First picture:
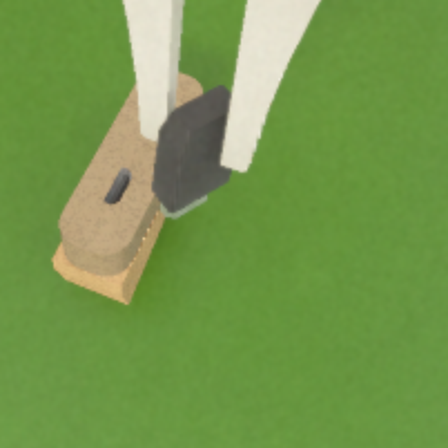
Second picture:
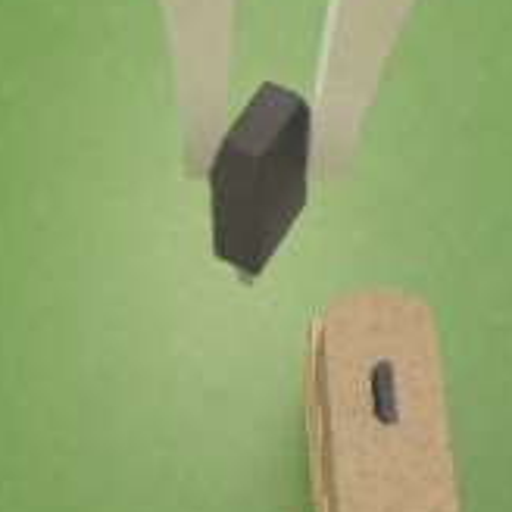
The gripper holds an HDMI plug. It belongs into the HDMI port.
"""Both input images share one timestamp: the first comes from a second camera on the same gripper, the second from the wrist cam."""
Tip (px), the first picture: (186, 203)
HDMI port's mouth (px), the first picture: (119, 186)
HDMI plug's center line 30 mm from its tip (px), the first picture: (200, 135)
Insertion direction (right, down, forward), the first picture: [0.00, 0.48, 0.88]
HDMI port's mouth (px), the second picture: (383, 392)
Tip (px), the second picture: (259, 255)
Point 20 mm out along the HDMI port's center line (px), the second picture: (402, 348)
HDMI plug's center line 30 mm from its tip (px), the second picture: (261, 157)
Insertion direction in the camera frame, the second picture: [0.00, 0.48, 0.88]
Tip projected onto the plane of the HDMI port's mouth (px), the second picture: (250, 327)
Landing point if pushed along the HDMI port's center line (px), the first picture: (180, 256)
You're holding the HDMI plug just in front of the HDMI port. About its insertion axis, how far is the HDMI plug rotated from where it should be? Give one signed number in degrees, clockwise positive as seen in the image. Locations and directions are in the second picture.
+31.9°
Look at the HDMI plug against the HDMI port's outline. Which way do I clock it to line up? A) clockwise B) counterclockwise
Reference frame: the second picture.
B
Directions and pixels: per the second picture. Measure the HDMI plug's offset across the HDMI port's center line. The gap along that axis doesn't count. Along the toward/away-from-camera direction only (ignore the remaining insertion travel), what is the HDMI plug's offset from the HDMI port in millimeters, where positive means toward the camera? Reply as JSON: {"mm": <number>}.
{"mm": -6.6}
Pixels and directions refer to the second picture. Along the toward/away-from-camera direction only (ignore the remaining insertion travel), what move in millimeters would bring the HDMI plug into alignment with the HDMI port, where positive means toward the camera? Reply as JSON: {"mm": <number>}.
{"mm": 6.6}
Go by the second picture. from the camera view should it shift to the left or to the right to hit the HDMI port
to the right
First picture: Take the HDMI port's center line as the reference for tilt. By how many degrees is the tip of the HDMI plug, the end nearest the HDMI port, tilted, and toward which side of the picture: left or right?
2.9° to the left
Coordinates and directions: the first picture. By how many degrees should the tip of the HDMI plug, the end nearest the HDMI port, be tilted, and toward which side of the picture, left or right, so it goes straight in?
2.9° to the right
